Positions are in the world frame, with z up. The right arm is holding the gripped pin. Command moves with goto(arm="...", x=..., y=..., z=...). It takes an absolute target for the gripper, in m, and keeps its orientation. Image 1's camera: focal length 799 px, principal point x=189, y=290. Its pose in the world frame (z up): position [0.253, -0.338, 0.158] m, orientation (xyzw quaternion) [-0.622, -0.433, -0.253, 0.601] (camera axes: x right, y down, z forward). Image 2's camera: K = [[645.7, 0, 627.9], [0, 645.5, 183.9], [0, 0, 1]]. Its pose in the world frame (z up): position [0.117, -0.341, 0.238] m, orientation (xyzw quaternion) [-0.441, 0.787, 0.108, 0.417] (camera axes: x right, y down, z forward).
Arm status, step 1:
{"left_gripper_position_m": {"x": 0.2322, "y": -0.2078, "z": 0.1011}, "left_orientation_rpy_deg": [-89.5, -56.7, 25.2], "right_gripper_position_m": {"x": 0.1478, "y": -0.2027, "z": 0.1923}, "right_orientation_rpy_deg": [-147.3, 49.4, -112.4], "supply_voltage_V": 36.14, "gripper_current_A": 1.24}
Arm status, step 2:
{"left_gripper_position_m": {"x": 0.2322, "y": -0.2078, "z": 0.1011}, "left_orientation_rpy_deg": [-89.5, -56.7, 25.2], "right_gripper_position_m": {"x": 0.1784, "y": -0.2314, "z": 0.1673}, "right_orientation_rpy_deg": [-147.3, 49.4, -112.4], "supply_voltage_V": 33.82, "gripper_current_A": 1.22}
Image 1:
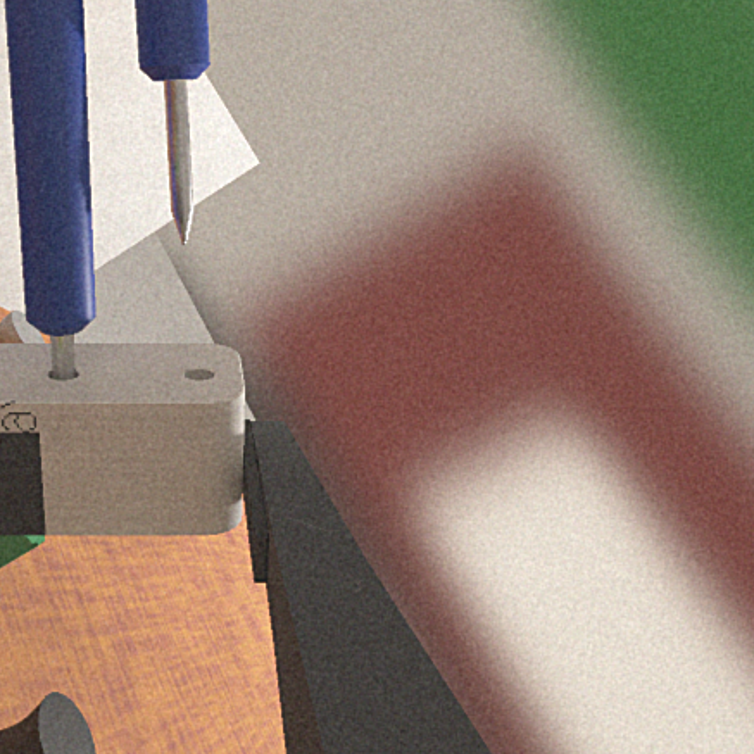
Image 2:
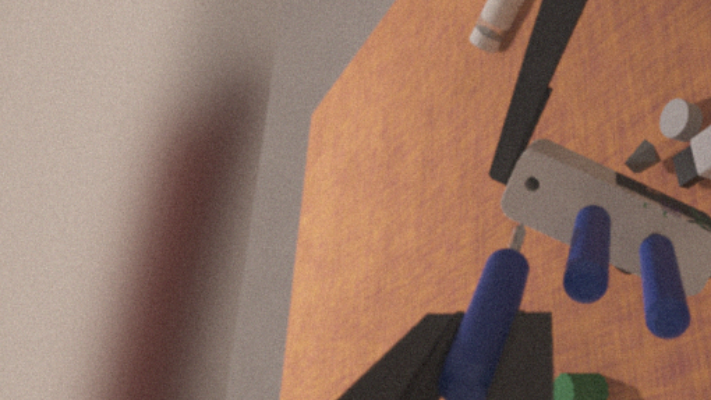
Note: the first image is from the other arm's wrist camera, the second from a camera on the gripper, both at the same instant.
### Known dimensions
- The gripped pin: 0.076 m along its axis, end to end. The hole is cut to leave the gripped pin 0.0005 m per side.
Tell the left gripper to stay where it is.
goto(arm="left", x=0.2322, y=-0.2078, z=0.1011)

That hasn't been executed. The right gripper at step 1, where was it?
{"x": 0.1478, "y": -0.2027, "z": 0.1923}

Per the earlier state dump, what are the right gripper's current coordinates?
{"x": 0.1784, "y": -0.2314, "z": 0.1673}
